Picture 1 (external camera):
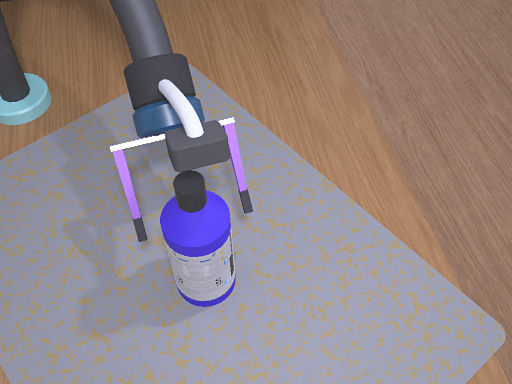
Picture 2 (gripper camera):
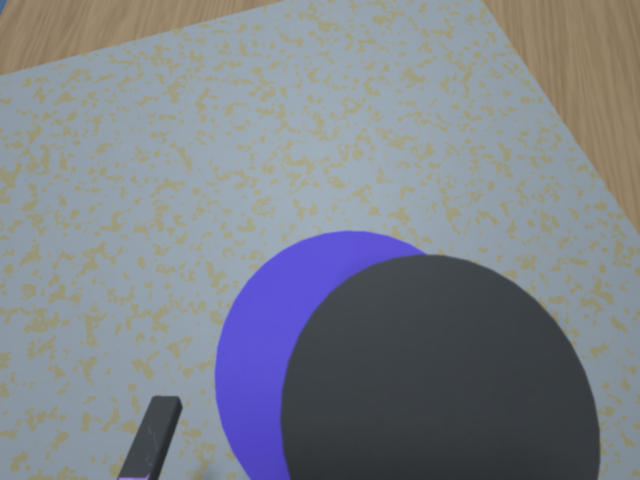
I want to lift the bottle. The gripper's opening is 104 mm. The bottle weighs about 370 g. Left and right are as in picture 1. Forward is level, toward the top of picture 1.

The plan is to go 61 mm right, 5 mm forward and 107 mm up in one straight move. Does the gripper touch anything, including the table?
Yes
